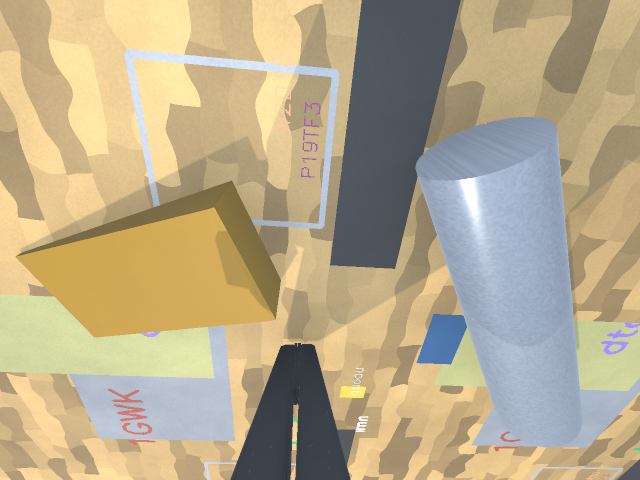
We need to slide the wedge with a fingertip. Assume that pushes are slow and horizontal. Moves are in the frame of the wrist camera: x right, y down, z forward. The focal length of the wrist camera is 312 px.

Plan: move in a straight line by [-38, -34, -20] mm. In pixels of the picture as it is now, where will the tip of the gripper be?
[201, 285]

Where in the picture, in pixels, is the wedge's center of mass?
[174, 270]

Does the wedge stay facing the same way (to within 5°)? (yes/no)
yes

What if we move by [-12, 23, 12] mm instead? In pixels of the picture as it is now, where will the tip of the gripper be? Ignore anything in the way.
[277, 386]

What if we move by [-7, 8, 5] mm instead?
[284, 363]
